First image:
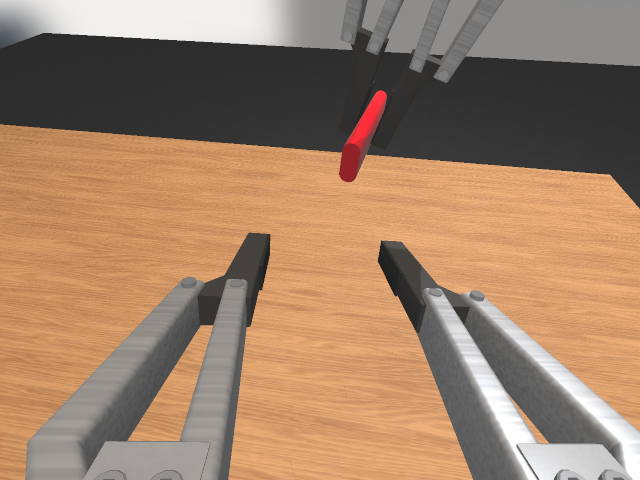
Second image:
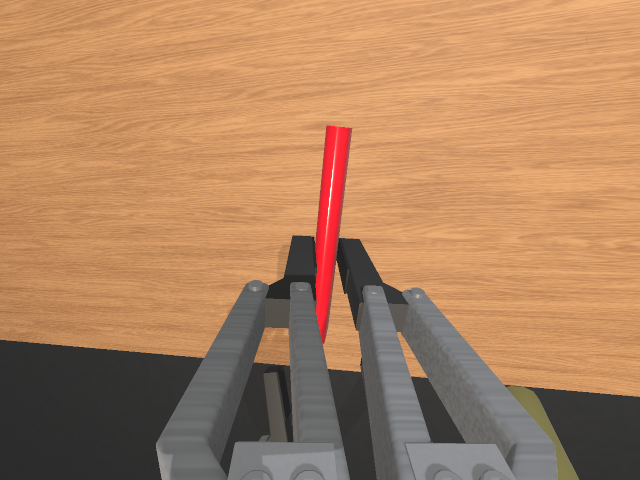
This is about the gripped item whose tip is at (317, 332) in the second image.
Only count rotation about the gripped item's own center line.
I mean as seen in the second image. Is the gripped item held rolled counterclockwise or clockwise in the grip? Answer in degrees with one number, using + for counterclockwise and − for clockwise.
-12

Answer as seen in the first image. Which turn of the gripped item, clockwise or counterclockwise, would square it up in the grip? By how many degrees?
Clockwise, 12°

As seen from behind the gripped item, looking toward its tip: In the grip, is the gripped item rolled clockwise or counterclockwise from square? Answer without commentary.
Clockwise

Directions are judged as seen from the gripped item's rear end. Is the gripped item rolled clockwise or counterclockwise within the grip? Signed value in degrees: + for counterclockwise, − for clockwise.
-12
